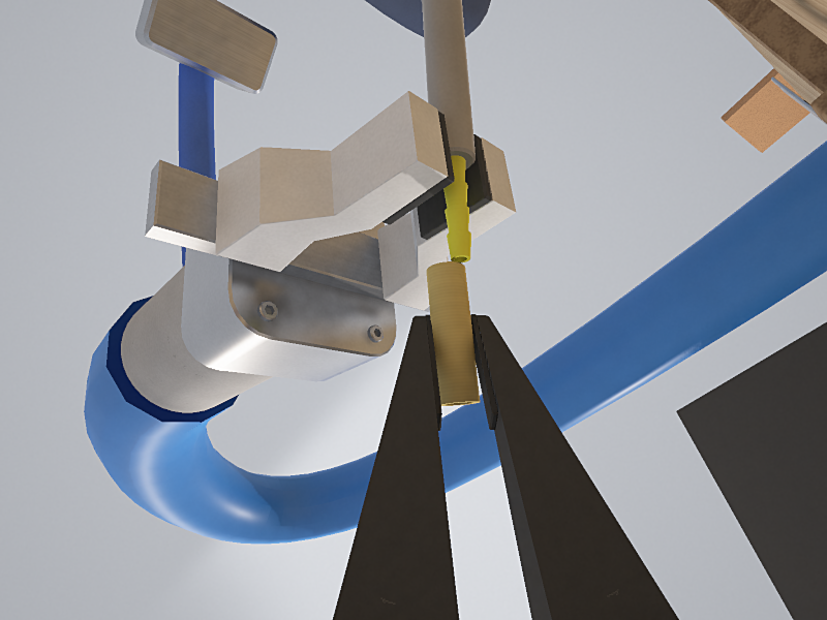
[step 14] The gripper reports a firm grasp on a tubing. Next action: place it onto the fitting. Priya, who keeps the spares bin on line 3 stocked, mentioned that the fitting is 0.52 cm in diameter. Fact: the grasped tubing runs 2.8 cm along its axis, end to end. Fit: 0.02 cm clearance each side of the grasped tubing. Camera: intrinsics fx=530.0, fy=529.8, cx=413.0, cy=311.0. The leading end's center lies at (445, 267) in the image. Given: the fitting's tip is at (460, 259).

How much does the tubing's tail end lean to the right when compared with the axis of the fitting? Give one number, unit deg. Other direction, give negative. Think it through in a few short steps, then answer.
Leading end at (445, 267)
20 mm back along its center line: (454, 361)
If it were straight, that would be at (451, 360)
The difference has a component of 3.3 px to the right
At about 4.99 px/mm, that's 3.3 / 4.99 = 0.7 mm
Its tail end leans asin(0.7 / 20) = 2° that way, so its leading end points to the left
So: 2
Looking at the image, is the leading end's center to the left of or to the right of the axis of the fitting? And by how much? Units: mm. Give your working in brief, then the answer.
Leading end at (445, 267), fitting at (460, 259)
Gap along the axis ≈ 0.4 mm
Pushed straight on, it lands at (445, 266)
Its miss has a component of 15.7 px to the left
Scale that way ≈ 4.82 px/mm
Offset = 15.7 / 4.82 = 3.3 mm
So: 3.3 mm left
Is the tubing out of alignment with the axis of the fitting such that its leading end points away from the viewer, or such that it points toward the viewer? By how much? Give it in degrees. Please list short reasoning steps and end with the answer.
Leading end at (445, 267)
20 mm back along its center line: (454, 361)
If it were straight, that would be at (451, 360)
The difference has a component of 1.0 px away from the viewer
At about 1.01 px/mm, that's 1.0 / 1.01 = 1.0 mm
Its tail end leans asin(1.0 / 20) = 3° that way, so its leading end points toward the viewer
So: 3° toward
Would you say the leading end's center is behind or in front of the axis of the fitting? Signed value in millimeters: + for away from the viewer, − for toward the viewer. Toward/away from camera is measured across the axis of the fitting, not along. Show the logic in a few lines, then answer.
Leading end at (445, 267), fitting at (460, 259)
Gap along the axis ≈ 0.4 mm
Pushed straight on, it lands at (445, 266)
Its miss has a component of 5.8 px away from the viewer
Scale that way ≈ 1.82 px/mm
Offset = 5.8 / 1.82 = 3.2 mm
So: 3.2
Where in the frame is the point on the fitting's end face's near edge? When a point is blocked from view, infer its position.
(460, 255)
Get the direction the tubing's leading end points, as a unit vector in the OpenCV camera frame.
[-0.08, -0.96, 0.25]
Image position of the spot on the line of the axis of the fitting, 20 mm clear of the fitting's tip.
(467, 354)
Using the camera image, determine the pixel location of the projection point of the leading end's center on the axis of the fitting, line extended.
(460, 260)
